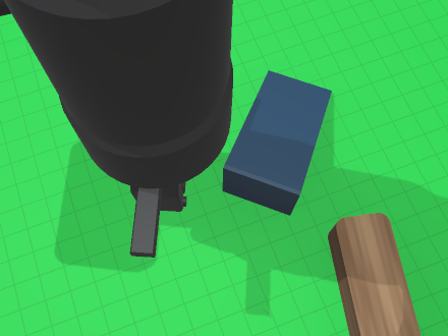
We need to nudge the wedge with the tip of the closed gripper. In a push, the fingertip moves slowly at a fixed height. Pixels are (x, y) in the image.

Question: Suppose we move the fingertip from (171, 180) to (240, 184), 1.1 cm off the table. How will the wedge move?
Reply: It slides, and turns counterclockwise by about 15° (seen from above).
